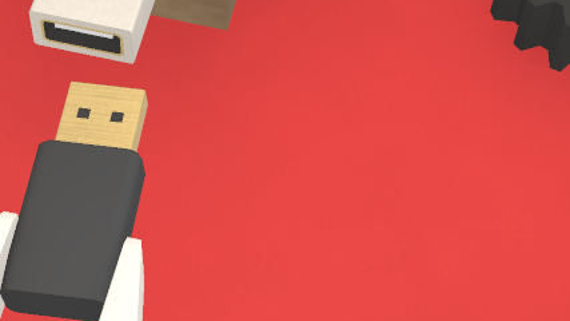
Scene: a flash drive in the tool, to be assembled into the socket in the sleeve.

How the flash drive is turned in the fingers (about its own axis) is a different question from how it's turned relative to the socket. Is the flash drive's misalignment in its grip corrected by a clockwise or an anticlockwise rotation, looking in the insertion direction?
Clockwise

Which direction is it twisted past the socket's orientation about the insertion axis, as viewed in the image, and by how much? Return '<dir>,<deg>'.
counterclockwise,3.6

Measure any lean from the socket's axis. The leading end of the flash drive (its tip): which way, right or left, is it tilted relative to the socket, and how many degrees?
Left, 3.9°

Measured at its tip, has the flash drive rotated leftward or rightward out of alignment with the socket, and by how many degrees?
Leftward, 3.9°

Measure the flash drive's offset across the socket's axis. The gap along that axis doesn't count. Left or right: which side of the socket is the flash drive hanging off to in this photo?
right

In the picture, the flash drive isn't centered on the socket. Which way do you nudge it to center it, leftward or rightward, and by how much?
Leftward, 7.0 mm

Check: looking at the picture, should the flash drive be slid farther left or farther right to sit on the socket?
Farther left
